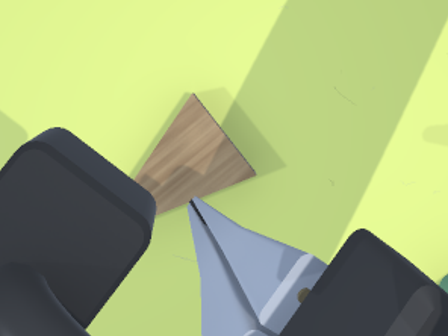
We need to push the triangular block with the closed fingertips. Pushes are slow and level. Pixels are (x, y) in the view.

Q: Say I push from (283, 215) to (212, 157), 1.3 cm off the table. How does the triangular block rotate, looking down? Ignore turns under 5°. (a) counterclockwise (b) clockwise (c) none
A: a
